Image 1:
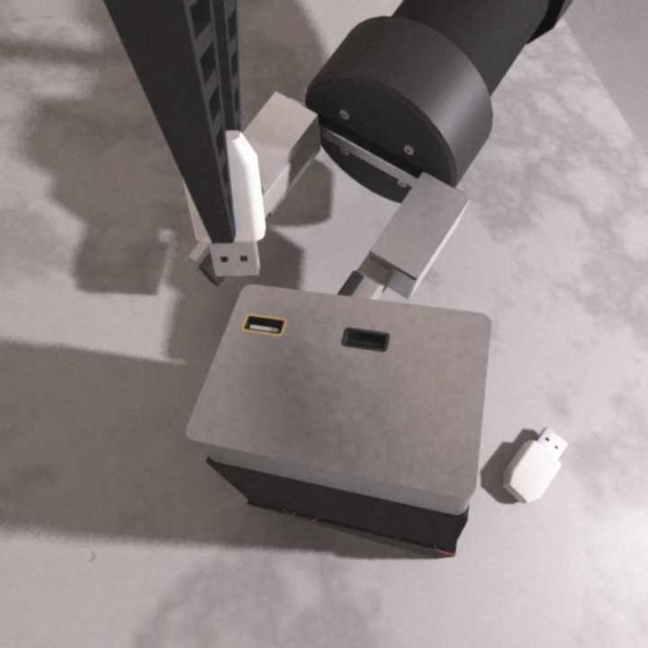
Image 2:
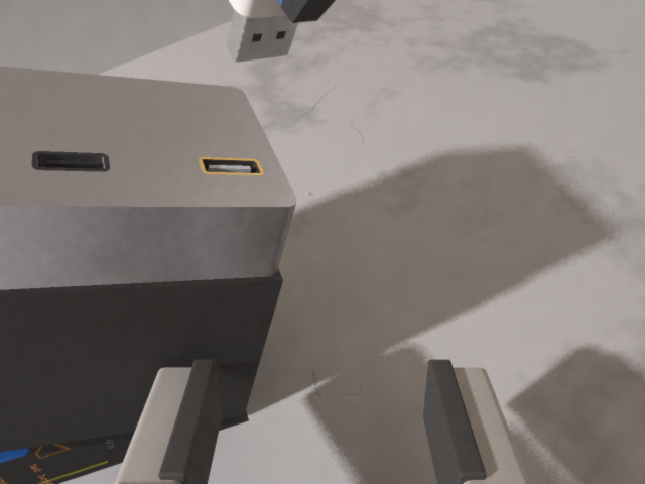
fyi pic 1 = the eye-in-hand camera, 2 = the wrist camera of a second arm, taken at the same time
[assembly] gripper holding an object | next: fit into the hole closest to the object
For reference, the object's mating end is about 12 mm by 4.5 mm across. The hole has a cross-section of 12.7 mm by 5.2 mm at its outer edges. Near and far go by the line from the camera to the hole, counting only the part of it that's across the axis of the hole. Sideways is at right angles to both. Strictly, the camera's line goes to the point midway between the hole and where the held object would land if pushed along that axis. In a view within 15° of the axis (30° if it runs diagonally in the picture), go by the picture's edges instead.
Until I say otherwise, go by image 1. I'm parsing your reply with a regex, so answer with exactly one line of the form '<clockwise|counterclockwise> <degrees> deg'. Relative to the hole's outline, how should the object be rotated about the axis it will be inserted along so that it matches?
clockwise 15.9 deg

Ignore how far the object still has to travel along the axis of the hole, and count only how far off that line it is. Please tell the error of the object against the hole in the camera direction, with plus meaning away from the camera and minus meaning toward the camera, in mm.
+1 mm

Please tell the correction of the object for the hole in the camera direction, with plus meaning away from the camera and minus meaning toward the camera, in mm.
-1 mm

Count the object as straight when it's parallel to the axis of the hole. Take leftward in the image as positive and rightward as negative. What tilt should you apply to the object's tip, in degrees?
-12.2°

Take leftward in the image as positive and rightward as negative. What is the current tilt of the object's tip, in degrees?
12.2°

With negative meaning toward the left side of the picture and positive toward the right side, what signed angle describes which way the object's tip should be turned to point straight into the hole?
+12.2°

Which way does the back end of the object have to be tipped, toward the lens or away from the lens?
Toward the lens

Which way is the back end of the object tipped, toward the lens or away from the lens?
Away from the lens
